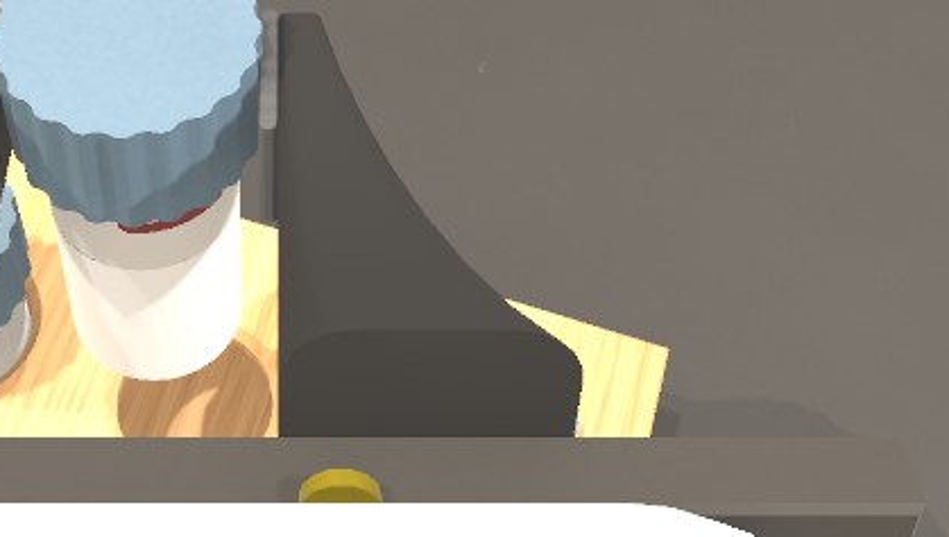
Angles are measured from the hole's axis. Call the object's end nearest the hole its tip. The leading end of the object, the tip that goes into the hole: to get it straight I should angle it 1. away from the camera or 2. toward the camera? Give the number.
1
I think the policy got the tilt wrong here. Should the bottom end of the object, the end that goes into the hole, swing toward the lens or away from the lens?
away
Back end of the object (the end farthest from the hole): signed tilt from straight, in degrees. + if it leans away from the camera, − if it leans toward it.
4°
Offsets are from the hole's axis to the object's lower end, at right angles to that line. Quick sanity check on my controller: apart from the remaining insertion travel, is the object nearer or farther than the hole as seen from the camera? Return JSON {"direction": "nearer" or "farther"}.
{"direction": "nearer"}
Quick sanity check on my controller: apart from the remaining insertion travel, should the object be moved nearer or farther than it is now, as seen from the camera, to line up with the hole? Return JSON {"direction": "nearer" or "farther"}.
{"direction": "farther"}
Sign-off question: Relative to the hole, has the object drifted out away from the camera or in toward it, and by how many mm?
In toward the camera, 0.8 mm
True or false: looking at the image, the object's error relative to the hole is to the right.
False
